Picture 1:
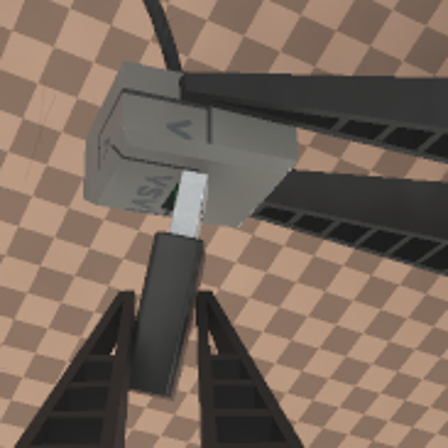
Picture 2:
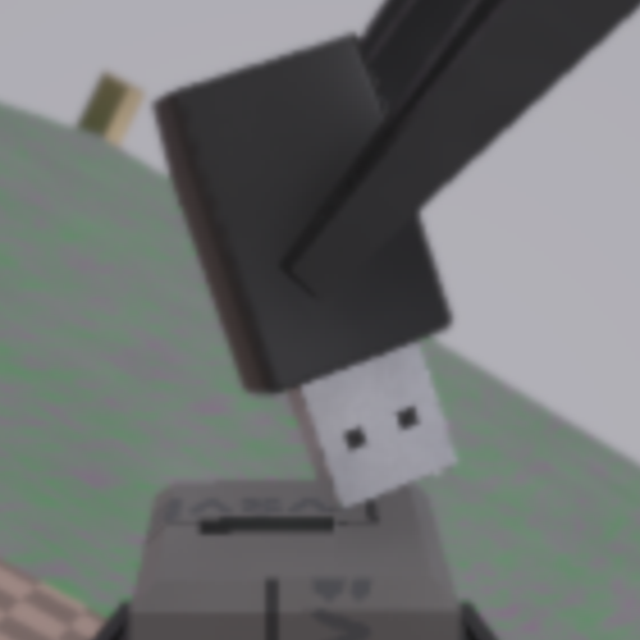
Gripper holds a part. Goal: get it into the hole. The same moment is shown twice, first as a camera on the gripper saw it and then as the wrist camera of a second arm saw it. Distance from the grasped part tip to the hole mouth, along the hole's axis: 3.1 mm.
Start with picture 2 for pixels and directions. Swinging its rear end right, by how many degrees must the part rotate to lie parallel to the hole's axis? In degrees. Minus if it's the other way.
+18.4
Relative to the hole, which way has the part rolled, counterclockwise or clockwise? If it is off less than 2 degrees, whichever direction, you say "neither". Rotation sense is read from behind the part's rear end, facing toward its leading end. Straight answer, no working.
Counterclockwise
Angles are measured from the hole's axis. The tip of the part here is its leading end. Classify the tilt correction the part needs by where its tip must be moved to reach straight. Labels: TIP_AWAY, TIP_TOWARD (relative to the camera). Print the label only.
TIP_AWAY
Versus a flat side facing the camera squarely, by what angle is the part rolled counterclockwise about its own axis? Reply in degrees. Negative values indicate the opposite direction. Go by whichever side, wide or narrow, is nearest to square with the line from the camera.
+19.1
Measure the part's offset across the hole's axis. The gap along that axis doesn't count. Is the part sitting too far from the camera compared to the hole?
Yes
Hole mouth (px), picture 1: (182, 195)
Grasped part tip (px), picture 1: (195, 180)
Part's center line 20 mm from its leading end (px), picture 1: (172, 288)
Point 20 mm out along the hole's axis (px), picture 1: (182, 292)
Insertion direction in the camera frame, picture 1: [-0.01, -0.91, 0.40]
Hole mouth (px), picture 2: (266, 525)
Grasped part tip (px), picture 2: (392, 486)
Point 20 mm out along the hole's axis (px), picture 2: (264, 305)
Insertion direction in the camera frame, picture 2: [0.00, 0.95, 0.31]
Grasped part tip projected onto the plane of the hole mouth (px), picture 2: (391, 519)
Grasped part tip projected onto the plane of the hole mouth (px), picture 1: (195, 165)
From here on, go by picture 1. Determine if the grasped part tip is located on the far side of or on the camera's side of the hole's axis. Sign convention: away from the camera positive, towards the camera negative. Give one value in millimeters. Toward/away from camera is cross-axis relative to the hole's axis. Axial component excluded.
-11.2
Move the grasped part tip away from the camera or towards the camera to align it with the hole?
Away
